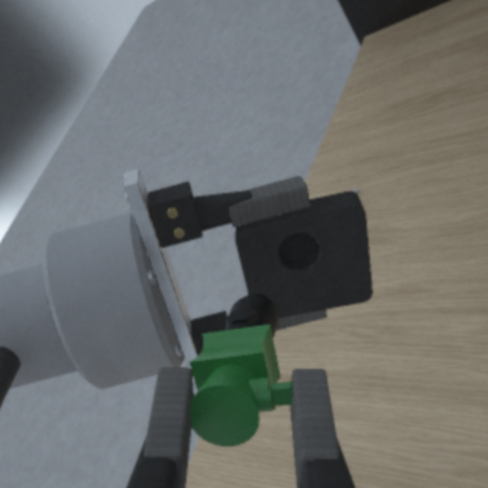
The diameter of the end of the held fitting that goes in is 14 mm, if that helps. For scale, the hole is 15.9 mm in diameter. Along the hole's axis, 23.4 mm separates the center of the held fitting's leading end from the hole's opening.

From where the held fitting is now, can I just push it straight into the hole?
No. Tilt the held fitting's back end 6 degrees right and 10 degrees to the far side, pivoting on its tip. Shift the held fitting 18.0 mm right and 10.2 mm to the near side. Then guide it straight in.
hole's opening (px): x=299, y=252
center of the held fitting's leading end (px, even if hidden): x=256, y=310
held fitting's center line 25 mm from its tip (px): x=247, y=338
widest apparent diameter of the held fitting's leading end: 35 px
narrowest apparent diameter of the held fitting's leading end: 33 px
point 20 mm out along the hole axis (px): x=302, y=276
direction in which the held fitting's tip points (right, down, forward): [0.14, -0.48, 0.86]
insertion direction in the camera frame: [0.02, -0.62, 0.78]
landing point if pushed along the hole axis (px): x=256, y=279
